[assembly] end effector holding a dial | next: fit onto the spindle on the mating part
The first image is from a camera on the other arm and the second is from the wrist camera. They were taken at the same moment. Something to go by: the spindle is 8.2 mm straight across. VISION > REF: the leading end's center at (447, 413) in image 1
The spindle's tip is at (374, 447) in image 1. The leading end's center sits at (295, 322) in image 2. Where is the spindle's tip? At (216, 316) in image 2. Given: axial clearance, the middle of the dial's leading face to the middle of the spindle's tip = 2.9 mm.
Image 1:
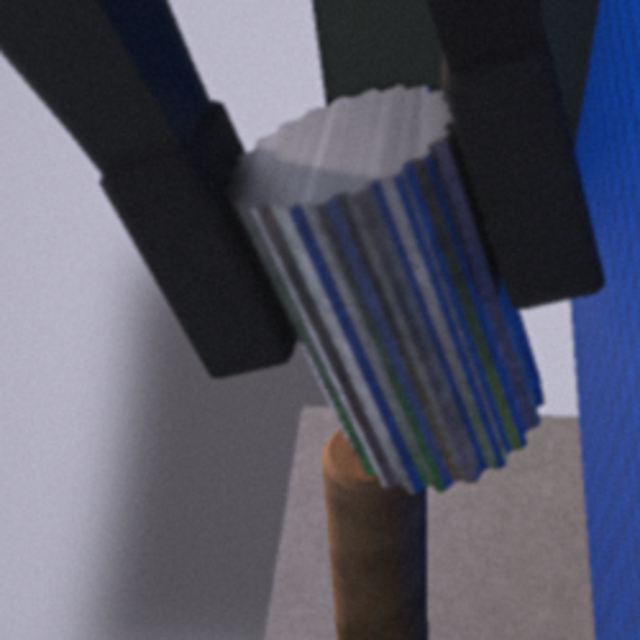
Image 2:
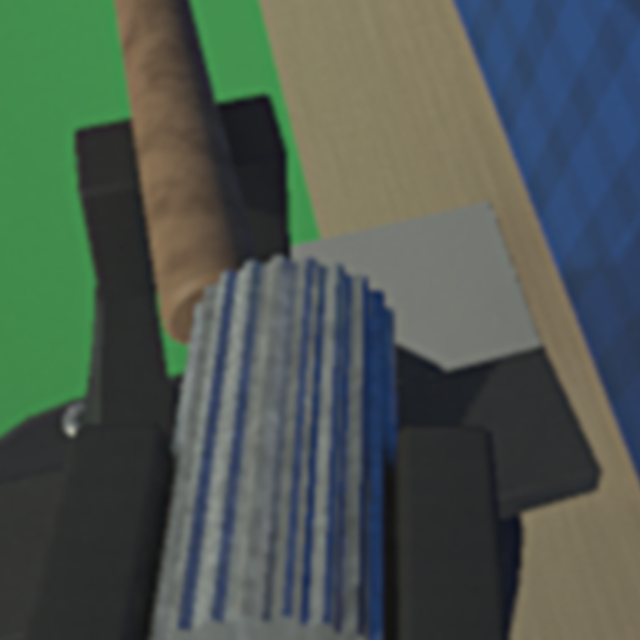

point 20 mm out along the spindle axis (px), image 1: (363, 217)
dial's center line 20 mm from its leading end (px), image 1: (360, 194)
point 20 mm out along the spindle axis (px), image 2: (267, 566)
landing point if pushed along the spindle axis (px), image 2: (287, 292)
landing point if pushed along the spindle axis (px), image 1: (447, 442)
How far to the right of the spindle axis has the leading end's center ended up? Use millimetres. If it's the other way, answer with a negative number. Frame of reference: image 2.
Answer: 5.7
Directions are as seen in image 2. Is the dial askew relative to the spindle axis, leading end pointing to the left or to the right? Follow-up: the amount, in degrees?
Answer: right, 16.9°
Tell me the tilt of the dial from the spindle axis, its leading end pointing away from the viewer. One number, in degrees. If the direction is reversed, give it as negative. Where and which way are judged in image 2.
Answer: -2.7
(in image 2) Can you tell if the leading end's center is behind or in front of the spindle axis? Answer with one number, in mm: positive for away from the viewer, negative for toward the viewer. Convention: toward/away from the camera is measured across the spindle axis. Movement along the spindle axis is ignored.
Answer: -0.2
